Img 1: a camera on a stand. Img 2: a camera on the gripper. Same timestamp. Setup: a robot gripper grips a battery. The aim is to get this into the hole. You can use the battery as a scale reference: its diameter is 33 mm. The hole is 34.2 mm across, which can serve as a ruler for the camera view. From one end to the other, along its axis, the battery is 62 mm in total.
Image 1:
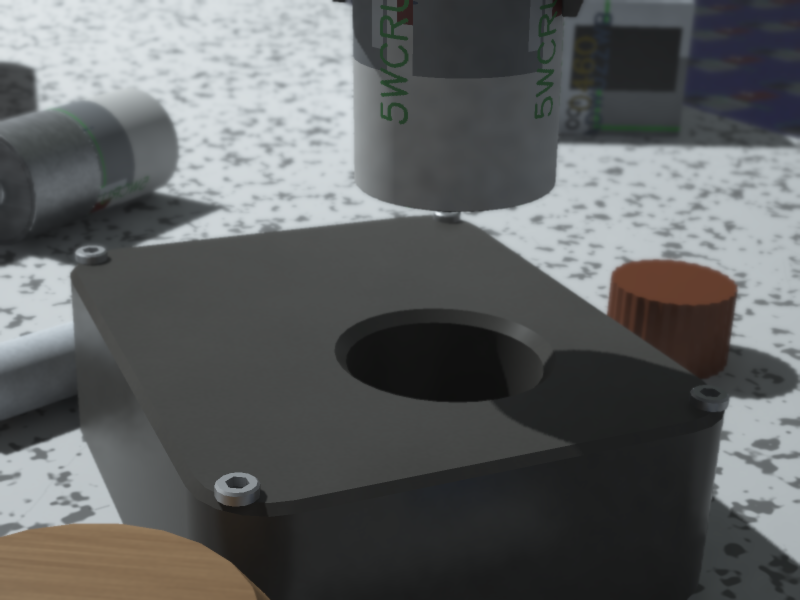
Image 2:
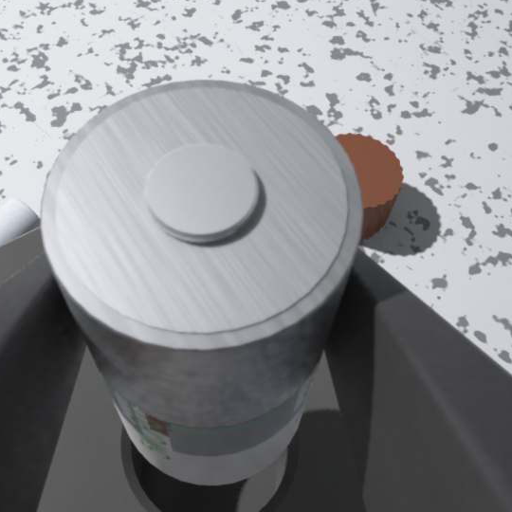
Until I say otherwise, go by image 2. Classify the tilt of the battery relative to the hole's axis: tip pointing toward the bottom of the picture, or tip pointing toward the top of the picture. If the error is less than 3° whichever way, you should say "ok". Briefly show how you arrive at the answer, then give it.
Tip at (211, 384)
50 mm back along its center line: (204, 247)
If it were straight, that would be at (217, 242)
The difference has a component of 4.9 px toward the bottom of the picture
At about 7.49 px/mm, that's 4.9 / 7.49 = 0.7 mm
Its top leans asin(0.7 / 50) = 1° that way, so its tip points toward the top of the picture
=> ok
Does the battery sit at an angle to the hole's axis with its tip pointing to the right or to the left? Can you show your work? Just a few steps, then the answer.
Tip at (211, 384)
50 mm back along its center line: (204, 247)
If it were straight, that would be at (217, 242)
The difference has a component of 13.4 px to the left
At about 8.6 px/mm, that's 13.4 / 8.6 = 1.6 mm
Its top leans asin(1.6 / 50) = 2° that way, so its tip points to the right
=> right
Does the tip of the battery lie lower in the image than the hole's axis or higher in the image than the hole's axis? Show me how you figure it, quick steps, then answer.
Tip at (211, 384), hole at (210, 437)
Gap along the axis ≈ 30.4 mm
Pushed straight in, it lands at (209, 431)
Its miss has a component of 5.8 px toward the top of the picture
Scale that way ≈ 4.87 px/mm
Offset = 5.8 / 4.87 = 1.2 mm
=> higher
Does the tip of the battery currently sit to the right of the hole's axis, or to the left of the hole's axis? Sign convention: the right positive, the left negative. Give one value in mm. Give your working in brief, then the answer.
Tip at (211, 384), hole at (210, 437)
Gap along the axis ≈ 30.4 mm
Pushed straight in, it lands at (209, 431)
Its miss has a component of 0.6 px to the left
Scale that way ≈ 4.66 px/mm
Offset = 0.6 / 4.66 = 0.1 mm
=> -0.1
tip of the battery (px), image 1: (454, 180)
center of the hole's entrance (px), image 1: (445, 351)
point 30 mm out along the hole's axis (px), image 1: (454, 184)
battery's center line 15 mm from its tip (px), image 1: (456, 90)
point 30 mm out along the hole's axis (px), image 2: (212, 392)
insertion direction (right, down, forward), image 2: [-0.02, 0.59, 0.80]
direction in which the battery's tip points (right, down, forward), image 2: [0.01, 0.58, 0.81]
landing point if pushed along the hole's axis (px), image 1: (445, 348)
